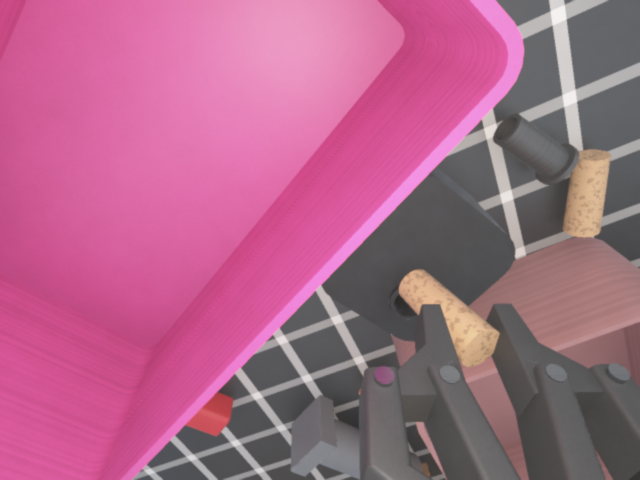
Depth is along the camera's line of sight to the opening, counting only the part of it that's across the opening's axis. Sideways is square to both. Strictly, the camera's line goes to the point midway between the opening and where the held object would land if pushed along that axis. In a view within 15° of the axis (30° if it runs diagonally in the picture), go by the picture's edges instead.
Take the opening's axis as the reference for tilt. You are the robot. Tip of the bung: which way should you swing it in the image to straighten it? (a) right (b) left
a
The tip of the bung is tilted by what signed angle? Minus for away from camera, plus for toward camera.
+10°
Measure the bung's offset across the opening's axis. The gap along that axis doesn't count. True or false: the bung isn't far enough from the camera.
True
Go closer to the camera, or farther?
Farther.
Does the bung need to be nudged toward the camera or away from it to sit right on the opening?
Away from it
